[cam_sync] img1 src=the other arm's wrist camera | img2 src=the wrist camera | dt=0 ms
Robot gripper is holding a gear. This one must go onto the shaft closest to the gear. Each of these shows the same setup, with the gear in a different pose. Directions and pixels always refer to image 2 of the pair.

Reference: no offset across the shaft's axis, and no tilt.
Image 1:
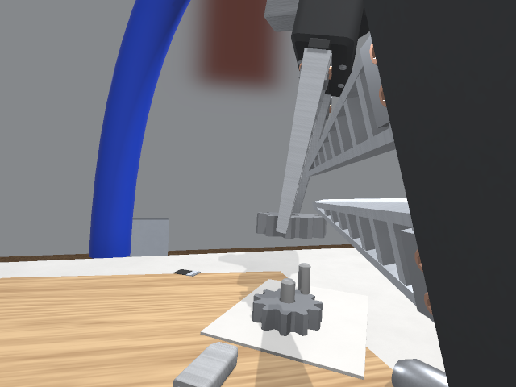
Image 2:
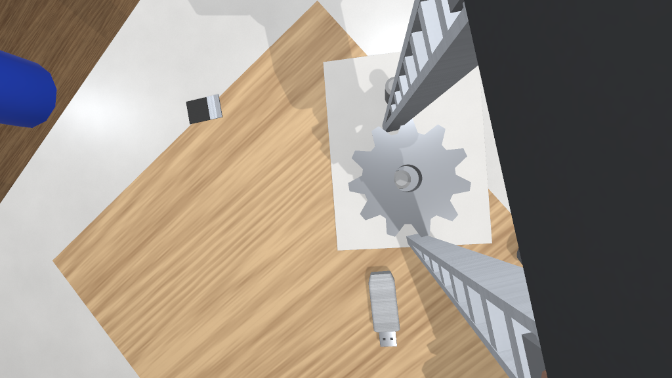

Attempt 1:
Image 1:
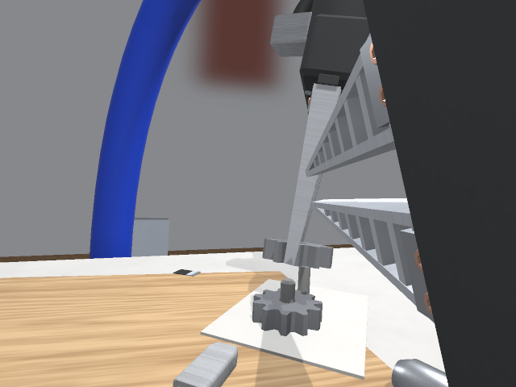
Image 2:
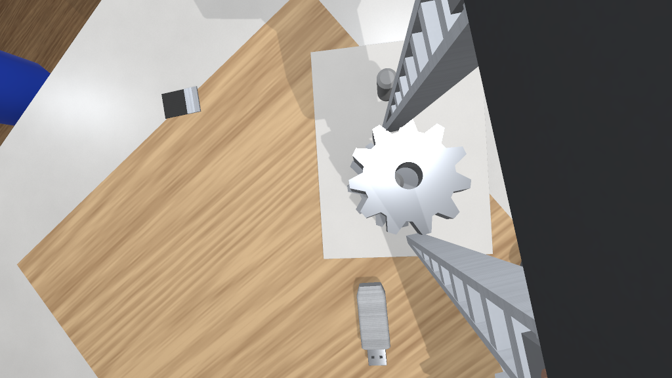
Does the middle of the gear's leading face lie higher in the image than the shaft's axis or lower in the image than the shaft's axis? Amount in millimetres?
1 mm higher

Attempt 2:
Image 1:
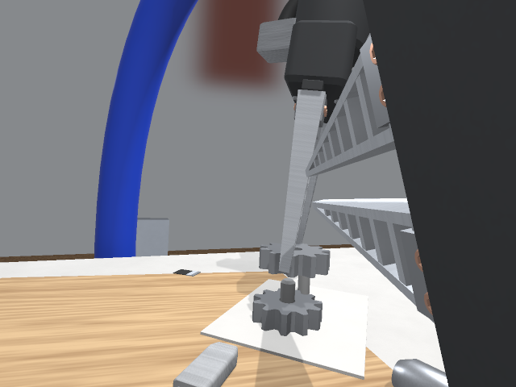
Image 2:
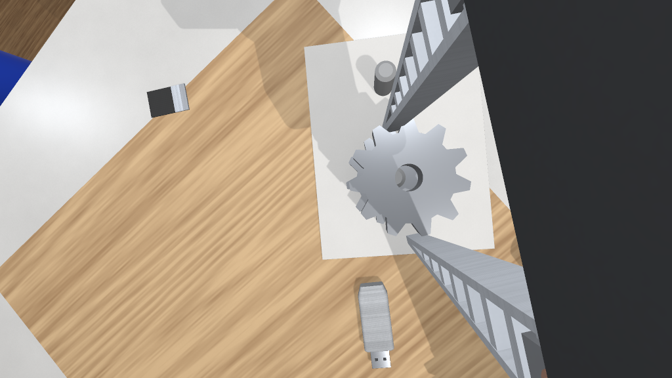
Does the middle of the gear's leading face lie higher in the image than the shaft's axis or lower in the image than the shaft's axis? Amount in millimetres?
1 mm lower
